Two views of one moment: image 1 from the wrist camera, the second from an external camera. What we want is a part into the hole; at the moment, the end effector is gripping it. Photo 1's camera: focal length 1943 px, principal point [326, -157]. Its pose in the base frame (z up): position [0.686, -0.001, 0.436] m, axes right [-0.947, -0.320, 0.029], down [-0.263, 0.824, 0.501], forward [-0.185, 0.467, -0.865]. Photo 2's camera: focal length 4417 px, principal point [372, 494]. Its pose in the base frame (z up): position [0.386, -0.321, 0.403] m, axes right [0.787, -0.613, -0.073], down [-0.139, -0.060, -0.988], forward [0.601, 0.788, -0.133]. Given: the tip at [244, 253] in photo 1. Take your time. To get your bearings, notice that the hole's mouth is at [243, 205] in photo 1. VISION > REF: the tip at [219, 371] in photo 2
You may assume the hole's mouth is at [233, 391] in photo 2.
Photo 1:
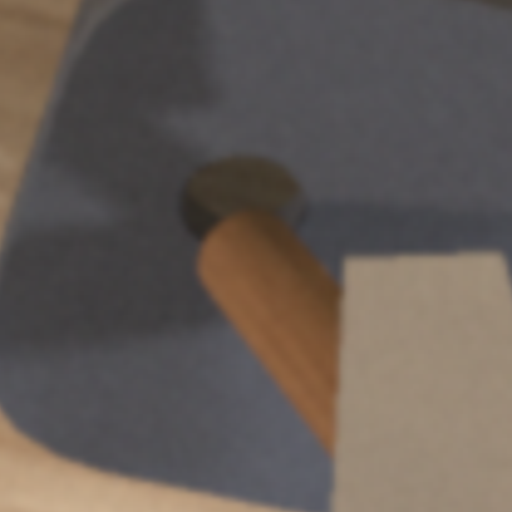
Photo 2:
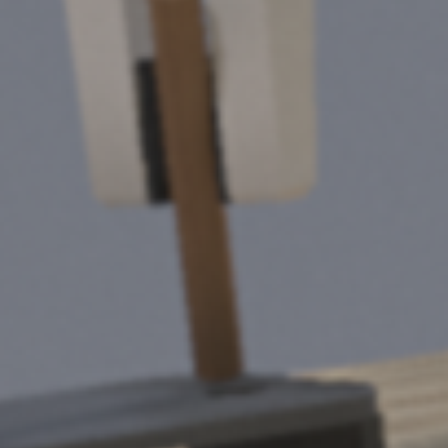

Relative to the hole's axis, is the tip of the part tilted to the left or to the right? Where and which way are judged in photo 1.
left

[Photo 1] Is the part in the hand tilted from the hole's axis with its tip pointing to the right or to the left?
left

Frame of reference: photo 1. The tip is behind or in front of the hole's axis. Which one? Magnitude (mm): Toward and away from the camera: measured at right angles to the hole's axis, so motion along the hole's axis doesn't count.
behind, 1.6 mm

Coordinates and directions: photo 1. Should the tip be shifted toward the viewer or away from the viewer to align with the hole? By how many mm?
toward, 1.6 mm

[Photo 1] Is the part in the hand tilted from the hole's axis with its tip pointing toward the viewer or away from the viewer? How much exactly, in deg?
away, 14 deg

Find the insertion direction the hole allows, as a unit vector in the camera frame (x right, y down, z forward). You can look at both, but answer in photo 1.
[-0.03, -0.50, 0.86]

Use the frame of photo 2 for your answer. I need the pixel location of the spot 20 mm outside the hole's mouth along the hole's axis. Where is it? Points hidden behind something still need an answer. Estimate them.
[219, 206]

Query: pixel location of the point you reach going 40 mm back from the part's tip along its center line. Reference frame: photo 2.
[180, 42]

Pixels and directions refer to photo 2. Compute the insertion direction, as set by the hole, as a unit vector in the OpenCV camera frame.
[0.07, 0.99, 0.13]

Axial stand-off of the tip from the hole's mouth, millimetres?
2.2 mm

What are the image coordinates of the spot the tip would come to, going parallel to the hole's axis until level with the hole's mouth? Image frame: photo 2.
[221, 391]

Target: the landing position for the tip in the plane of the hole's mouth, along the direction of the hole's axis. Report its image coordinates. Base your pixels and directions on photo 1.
[244, 227]
